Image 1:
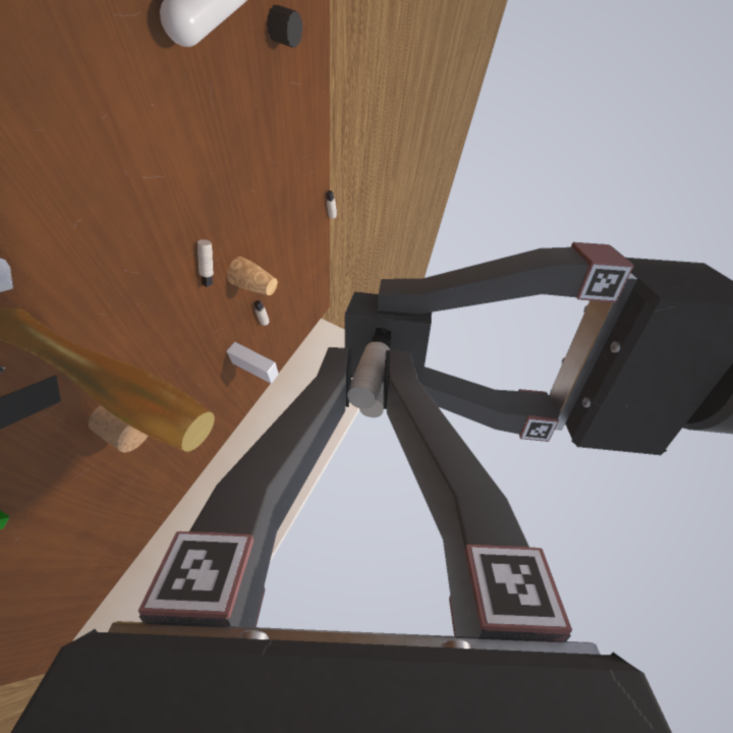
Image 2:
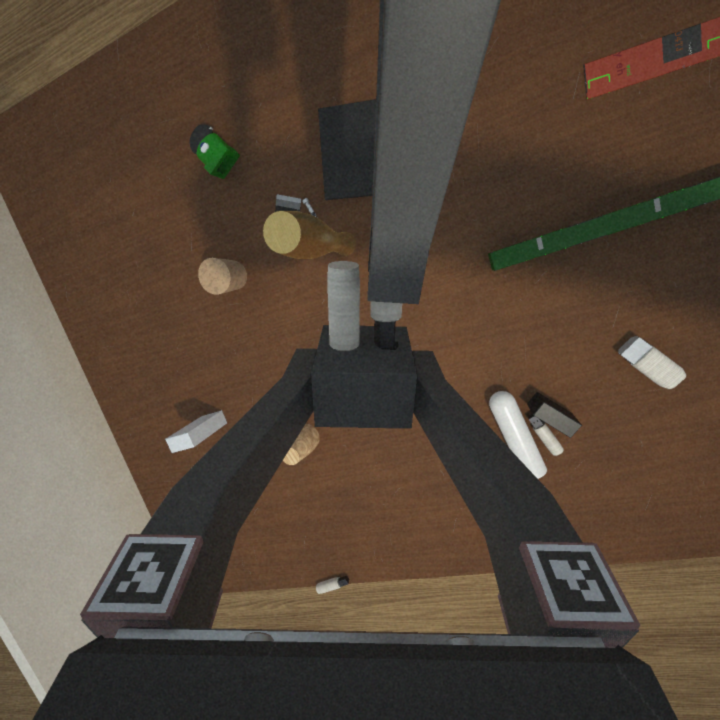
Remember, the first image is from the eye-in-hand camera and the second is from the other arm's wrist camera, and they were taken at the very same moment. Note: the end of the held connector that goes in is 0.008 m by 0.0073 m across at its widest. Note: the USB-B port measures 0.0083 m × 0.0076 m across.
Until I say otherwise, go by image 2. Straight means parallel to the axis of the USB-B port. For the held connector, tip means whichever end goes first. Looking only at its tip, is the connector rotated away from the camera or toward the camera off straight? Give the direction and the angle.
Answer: Toward the camera, 4°
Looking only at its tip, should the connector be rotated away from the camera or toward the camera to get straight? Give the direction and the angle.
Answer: Away from the camera, 4°
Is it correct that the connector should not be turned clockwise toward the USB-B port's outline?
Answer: No
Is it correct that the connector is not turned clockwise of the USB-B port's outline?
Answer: Yes
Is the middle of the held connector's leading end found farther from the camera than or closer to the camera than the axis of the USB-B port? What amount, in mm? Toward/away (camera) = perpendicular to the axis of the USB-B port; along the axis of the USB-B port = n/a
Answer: 0.2 mm closer
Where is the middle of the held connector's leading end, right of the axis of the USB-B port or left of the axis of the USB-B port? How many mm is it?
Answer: 1.6 mm left
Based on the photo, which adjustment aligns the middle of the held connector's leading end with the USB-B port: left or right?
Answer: Right
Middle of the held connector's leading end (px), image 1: (383, 338)
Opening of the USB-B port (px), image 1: (383, 335)
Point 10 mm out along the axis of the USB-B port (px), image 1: (380, 346)
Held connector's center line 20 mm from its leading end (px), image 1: (374, 362)
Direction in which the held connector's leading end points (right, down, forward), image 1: [0.22, -0.59, 0.78]
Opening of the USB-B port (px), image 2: (388, 345)
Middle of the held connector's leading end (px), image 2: (384, 344)
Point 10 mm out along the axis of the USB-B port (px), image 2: (389, 323)
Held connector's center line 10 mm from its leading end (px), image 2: (385, 321)
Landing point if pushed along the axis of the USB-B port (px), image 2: (384, 345)
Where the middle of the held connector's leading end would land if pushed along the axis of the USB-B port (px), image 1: (383, 338)
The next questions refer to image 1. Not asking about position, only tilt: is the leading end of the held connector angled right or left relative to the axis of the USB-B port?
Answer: Right
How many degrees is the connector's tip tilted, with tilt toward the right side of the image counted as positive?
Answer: 4°
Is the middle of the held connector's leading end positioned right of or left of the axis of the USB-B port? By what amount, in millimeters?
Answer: 0.3 mm right
